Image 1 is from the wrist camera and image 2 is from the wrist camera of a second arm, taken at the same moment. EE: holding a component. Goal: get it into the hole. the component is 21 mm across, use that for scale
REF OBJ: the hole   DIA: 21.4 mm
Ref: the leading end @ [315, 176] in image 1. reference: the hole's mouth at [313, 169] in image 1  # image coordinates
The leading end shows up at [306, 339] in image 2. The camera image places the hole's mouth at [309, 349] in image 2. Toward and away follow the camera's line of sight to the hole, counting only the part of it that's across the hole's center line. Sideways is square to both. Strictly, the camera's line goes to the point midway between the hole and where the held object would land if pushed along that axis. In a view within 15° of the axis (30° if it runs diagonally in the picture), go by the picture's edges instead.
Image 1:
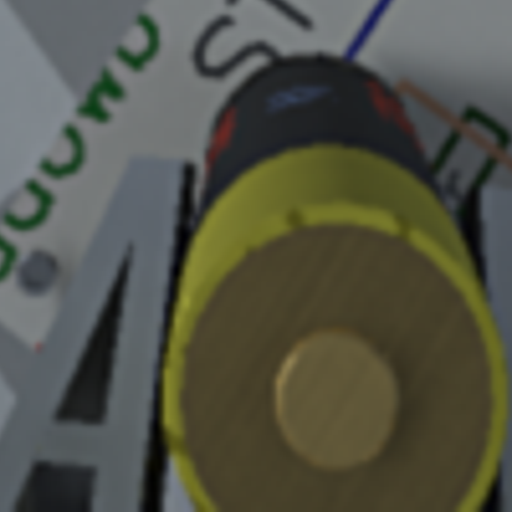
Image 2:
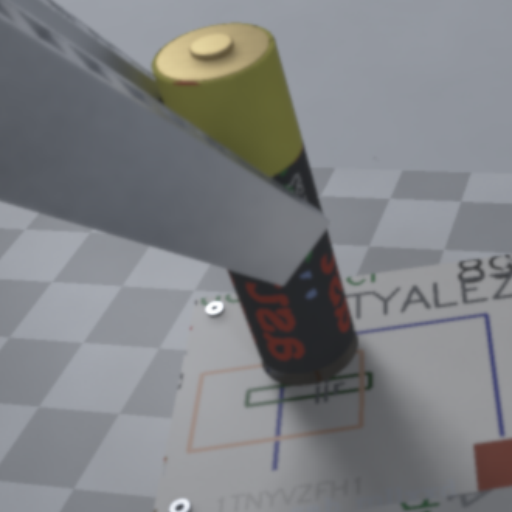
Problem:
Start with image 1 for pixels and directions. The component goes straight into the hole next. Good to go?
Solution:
Yes. It's lined up and straight, so push it straight in.
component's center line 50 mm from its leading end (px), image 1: [328, 309]
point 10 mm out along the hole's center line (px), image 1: [314, 189]
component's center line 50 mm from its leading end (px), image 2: [244, 148]
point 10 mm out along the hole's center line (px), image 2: [299, 316]
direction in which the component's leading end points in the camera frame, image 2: [0.09, 0.75, 0.66]
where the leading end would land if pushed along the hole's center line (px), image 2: [310, 349]
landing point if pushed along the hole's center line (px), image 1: [314, 169]
